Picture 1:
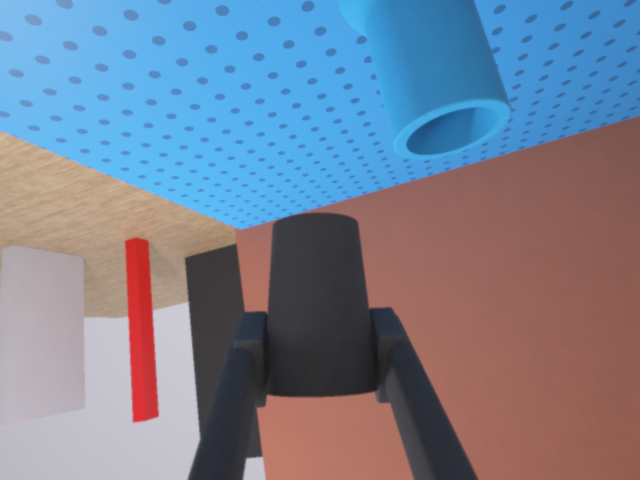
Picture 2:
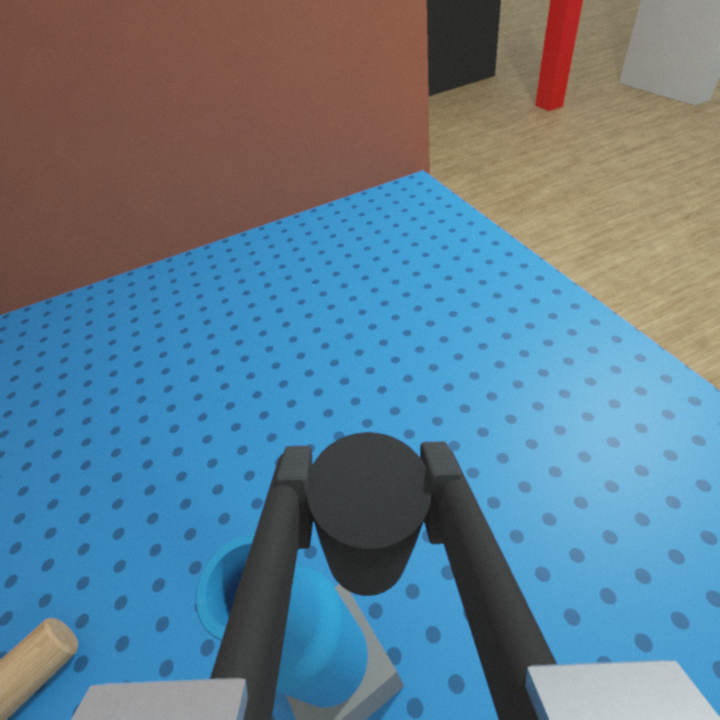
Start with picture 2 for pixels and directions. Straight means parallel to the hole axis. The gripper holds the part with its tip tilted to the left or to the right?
The tip is tilted to the left.
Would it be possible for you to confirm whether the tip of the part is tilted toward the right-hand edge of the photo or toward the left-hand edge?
It is tilted toward the left-hand edge.
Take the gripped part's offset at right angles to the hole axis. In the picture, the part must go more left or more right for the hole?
More left
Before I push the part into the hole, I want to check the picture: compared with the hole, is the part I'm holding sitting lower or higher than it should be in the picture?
higher
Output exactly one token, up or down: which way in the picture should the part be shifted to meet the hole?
down
